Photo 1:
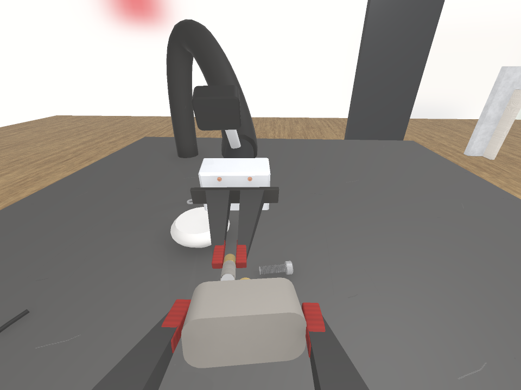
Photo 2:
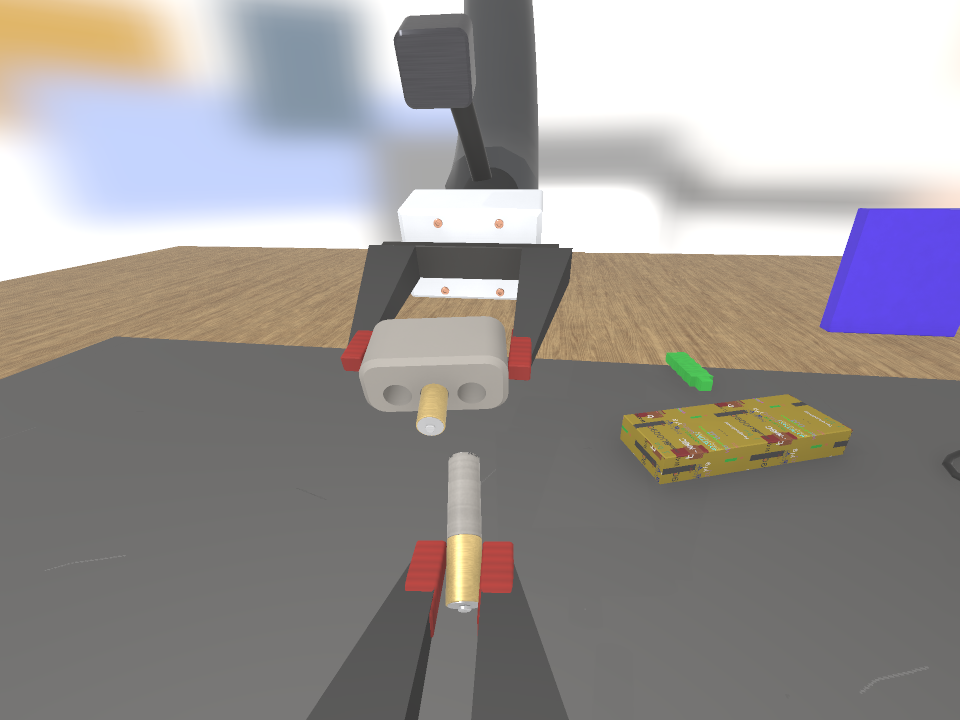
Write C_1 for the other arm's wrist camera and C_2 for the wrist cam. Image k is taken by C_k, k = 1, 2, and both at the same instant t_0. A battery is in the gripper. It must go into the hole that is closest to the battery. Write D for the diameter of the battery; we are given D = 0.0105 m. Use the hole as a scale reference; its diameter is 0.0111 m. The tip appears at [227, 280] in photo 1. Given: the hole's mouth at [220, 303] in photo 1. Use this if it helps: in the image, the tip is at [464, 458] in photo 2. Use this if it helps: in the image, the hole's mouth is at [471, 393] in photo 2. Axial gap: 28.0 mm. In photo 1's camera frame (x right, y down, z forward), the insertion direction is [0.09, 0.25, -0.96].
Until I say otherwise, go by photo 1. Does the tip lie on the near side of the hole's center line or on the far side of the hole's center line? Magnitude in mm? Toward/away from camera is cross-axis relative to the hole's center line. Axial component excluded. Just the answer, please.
3.8 mm to the far side
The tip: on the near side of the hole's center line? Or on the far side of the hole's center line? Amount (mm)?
3.8 mm to the far side
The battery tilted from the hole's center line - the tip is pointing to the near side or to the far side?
near side
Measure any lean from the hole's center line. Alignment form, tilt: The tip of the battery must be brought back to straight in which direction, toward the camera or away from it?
The tip must be brought back 11° away from the camera.
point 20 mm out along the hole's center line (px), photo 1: [223, 282]
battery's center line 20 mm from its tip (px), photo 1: [228, 269]
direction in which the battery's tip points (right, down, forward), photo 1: [0.11, 0.05, -0.99]
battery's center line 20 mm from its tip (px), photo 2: [464, 517]
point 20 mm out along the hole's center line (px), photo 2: [470, 432]
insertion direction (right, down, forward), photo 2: [-0.01, -0.62, 0.78]
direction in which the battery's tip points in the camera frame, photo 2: [-0.03, -0.76, 0.65]
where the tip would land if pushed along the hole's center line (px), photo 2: [466, 401]
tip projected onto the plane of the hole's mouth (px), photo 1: [224, 309]
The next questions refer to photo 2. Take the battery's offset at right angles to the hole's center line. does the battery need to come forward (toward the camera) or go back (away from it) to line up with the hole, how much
forward, 4.4 mm
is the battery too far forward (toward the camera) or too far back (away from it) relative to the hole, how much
too far back, 4.4 mm
